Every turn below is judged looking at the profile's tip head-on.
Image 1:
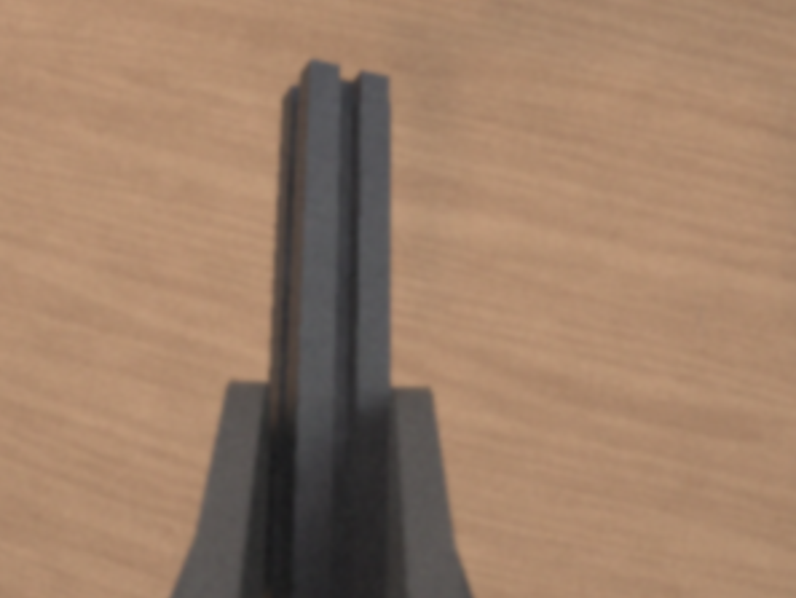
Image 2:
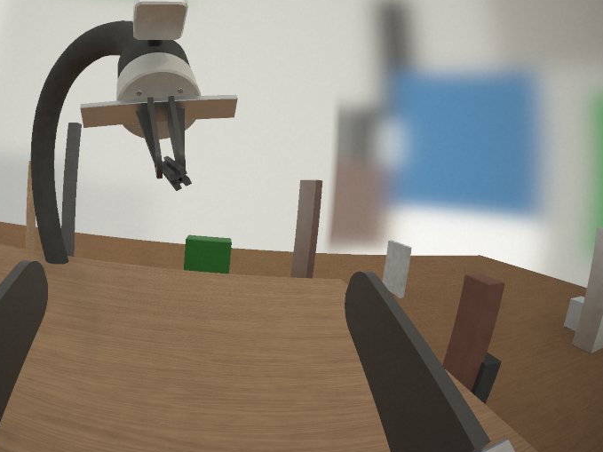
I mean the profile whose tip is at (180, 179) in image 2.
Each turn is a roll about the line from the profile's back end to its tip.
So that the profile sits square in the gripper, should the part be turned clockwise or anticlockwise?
Clockwise
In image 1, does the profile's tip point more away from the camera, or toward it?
Away
